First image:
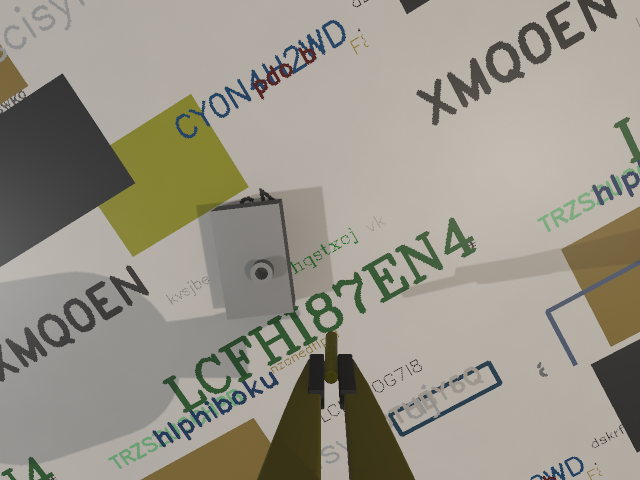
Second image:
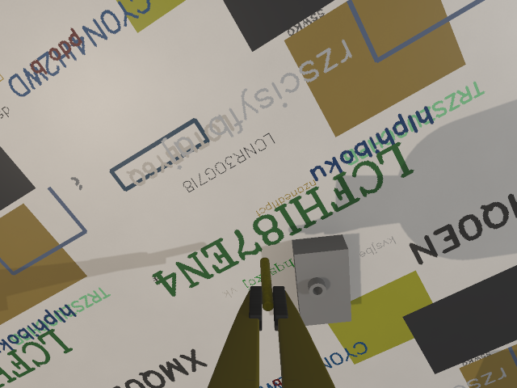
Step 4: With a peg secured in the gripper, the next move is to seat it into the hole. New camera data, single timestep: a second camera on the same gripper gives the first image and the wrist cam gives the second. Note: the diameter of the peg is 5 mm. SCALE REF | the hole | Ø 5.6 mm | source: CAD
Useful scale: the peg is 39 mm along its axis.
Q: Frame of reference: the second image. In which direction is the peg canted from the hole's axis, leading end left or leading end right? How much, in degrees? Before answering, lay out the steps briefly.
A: Leading end at [264, 260]
30 mm back along its center line: [267, 294]
If it were straight, that would be at [265, 294]
The difference has a component of 1.4 px right
At about 2.16 px/mm, that's 1.4 / 2.16 = 0.6 mm
Its tail end leans asin(0.6 / 30) = 1° that way, so its leading end points left
So: 1° left
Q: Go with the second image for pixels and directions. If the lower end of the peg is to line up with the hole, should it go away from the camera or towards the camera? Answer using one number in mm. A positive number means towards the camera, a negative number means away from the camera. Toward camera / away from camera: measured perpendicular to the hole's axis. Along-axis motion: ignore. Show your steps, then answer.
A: The second image: leading end at [264, 260], hole at [317, 290]
The first image: leading end at [331, 336], hole at [261, 273]
Let g be the gap along the axis, d the offset away from the second image's camera, and s the offset to the right in the second image
s ≈ -26.5 mm
In the second image it looks -20.5 mm out along the axis: 0.59 g + 0.81 d + 0.08 s = -20.5
In the first image it looks 12.7 mm out along the axis: 0.28 g - 0.81 d + 0.52 s = 12.7
Solving: g = 9.3 mm, d = -29.5 mm
So: -29.5
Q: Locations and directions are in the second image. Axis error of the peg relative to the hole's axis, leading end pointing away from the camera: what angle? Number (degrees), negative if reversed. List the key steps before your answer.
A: If it were straight, the peg would be seen about 31° from end-on
It's seen about 31° from end-on
Its tail end leans 31 - 31 = 0°
So: 0
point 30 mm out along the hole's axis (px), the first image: [252, 294]
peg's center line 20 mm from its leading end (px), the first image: [331, 355]
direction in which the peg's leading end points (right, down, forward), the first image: [0.03, -0.20, 0.98]
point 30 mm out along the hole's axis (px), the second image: [325, 325]
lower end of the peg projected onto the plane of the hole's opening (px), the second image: [264, 252]
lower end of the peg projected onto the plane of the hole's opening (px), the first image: [331, 328]
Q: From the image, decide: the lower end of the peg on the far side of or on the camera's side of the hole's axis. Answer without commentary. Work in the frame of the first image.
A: far side
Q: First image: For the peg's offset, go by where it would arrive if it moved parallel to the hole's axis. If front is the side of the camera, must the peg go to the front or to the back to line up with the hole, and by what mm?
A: To the front, 20.4 mm.
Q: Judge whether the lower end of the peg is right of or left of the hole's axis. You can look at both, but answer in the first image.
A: right
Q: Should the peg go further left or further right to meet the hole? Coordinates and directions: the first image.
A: left
